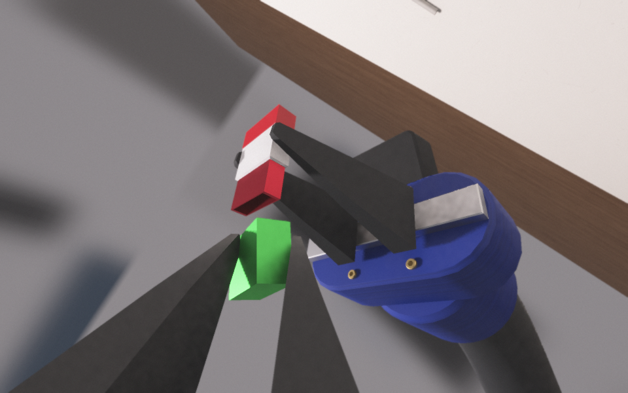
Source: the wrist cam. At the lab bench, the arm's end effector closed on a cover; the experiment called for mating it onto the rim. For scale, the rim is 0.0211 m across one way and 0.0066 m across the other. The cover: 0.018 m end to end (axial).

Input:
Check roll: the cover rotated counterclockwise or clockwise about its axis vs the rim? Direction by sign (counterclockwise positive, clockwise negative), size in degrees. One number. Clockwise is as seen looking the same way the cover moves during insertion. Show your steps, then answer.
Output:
Across its leading end, its midline runs from (242, 232) to (273, 235)
Matched to the rim, that would run from (244, 231) to (271, 236)
So it's rolled about 14° counterclockwise
Answer: 14
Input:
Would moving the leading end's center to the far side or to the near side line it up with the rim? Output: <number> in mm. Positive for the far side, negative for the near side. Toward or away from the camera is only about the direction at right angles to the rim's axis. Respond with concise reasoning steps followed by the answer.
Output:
Leading end at (258, 233), rim at (254, 204)
Gap along the axis ≈ 11.9 mm
Pushed straight on, it lands at (264, 200)
Its miss has a component of 5.8 px to the near side
Scale that way ≈ 1.33 px/mm
Offset = 5.8 / 1.33 = 4.4 mm
Answer: 4.4
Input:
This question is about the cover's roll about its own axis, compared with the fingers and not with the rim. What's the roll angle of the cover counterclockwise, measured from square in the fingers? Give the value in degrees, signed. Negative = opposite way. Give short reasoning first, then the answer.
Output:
Across its leading end, its midline runs from (242, 232) to (273, 235)
Square in the fingers, that would run from (242, 235) to (274, 232)
So it's rolled about 27° clockwise
Answer: -27
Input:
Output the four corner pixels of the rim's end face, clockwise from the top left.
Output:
(230, 210), (264, 191), (280, 199), (246, 216)
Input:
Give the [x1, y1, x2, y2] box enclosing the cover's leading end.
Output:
[231, 216, 289, 247]
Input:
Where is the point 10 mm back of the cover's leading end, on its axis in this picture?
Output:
(258, 265)
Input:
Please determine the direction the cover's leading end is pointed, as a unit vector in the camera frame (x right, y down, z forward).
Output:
[-0.09, -0.89, 0.46]
